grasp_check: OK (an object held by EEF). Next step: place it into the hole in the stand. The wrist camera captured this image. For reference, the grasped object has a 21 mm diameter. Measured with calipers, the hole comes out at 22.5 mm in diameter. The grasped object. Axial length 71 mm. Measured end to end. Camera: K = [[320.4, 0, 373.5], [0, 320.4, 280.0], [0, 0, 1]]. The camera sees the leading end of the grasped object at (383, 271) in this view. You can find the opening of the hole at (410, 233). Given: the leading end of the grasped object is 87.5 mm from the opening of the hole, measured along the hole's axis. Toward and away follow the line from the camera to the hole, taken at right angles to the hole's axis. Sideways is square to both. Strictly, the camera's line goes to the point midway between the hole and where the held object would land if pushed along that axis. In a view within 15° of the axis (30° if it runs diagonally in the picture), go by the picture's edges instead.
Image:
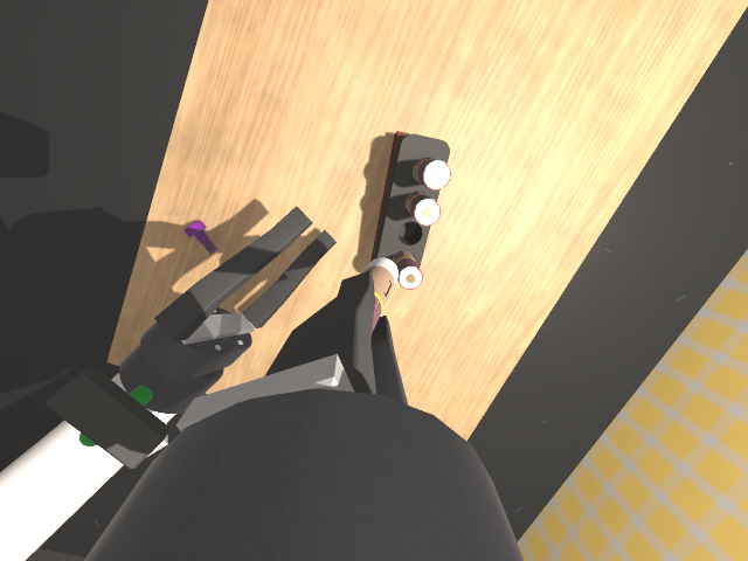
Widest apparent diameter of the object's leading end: 31 px
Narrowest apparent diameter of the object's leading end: 28 px
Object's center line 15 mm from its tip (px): (377, 281)
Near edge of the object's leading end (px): (377, 257)
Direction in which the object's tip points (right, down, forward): [0.26, -0.42, 0.87]
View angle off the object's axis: 27 deg
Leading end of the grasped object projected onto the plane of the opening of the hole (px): (375, 237)
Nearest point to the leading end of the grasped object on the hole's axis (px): (431, 266)
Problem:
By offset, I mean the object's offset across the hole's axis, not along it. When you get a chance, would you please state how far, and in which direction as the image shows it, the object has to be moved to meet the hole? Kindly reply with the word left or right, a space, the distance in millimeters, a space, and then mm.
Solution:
right 31 mm
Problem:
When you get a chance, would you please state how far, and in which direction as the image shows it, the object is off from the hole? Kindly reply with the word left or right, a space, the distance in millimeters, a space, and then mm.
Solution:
left 31 mm
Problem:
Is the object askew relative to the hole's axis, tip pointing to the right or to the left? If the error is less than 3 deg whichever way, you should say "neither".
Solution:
Right
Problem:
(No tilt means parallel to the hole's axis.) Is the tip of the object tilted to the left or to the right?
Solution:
The tip is tilted to the right.
